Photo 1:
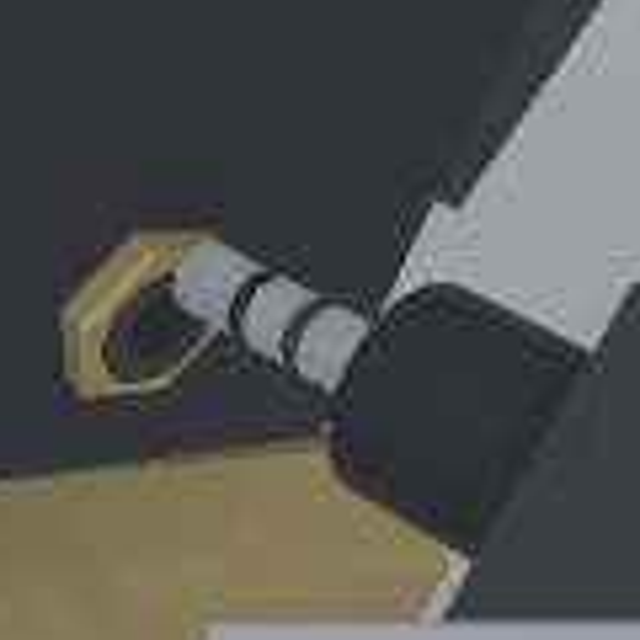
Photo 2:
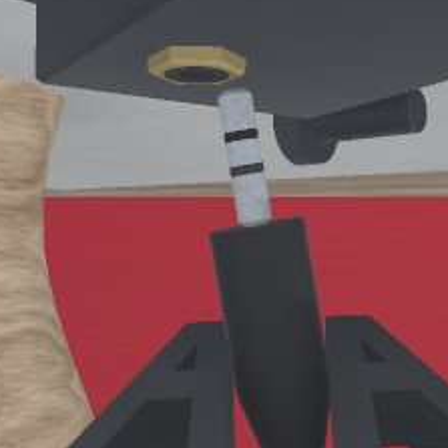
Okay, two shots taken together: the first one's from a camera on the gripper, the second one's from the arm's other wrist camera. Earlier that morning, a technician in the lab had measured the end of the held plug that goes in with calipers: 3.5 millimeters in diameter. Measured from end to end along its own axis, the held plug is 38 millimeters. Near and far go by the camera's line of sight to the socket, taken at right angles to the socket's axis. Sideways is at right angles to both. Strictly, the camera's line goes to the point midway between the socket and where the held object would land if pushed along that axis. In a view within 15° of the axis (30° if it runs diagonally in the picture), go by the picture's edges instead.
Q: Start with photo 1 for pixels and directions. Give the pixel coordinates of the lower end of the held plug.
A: [195, 272]
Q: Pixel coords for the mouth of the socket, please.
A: [160, 325]
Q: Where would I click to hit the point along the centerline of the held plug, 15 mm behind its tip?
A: [427, 398]
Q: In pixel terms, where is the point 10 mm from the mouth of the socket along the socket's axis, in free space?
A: [289, 448]
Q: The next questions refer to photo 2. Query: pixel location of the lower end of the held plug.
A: [233, 90]
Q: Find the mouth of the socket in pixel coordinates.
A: [196, 75]
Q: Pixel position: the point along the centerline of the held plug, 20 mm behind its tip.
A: [265, 282]
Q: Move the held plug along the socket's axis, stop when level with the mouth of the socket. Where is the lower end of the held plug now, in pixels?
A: [233, 78]
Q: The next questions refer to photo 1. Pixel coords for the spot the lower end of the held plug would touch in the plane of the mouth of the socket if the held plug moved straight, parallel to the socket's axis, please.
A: [179, 258]
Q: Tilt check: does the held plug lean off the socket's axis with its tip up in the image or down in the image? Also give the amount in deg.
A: 10° down
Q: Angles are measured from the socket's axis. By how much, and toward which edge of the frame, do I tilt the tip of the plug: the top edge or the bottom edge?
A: 10° toward the top edge
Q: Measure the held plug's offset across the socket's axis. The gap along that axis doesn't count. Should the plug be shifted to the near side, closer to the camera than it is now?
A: No
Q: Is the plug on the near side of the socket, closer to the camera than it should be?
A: Yes
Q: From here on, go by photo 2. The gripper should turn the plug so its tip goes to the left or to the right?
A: So the tip goes to the right.
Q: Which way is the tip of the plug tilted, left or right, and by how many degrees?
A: Left, 10 degrees
